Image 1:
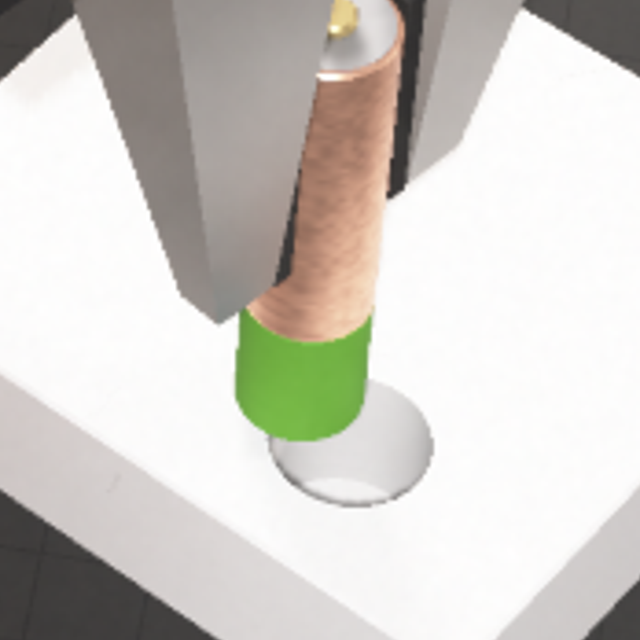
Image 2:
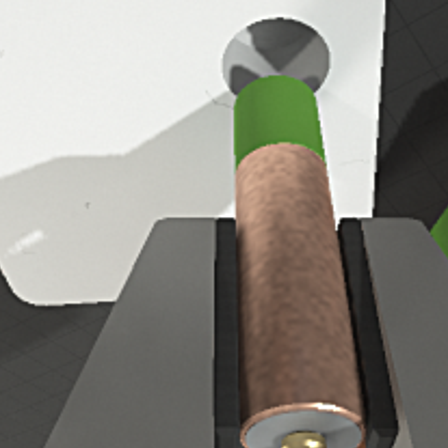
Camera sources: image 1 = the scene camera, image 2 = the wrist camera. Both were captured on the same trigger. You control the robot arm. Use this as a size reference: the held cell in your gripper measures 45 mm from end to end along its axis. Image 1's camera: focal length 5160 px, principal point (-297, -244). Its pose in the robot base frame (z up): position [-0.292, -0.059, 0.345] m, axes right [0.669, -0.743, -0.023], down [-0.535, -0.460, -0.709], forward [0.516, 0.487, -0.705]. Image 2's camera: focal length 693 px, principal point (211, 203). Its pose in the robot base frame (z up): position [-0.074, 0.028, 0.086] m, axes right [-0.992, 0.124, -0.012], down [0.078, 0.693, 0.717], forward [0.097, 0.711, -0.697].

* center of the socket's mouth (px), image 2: (275, 65)
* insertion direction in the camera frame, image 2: [0.01, -0.72, 0.70]
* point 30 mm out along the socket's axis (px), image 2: (293, 254)
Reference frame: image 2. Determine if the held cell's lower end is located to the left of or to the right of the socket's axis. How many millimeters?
left, 0.5 mm
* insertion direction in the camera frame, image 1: [0.02, 0.71, 0.71]
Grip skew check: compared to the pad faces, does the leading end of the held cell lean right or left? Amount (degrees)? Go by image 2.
0 degrees
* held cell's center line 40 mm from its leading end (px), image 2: (299, 394)
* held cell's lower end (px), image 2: (275, 107)
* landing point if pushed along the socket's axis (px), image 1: (298, 400)
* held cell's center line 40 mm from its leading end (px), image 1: (330, 58)
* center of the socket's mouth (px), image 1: (350, 440)
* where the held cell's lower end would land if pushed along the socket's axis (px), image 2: (274, 102)
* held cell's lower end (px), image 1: (298, 392)
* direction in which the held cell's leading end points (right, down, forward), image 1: [0.02, 0.71, 0.71]
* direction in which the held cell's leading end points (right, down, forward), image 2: [0.01, -0.72, 0.70]
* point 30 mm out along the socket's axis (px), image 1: (376, 196)
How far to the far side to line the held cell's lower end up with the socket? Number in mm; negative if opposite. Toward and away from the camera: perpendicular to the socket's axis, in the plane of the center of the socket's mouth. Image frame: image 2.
-5.6
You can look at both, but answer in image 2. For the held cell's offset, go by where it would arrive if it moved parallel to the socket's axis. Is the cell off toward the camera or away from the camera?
away from the camera
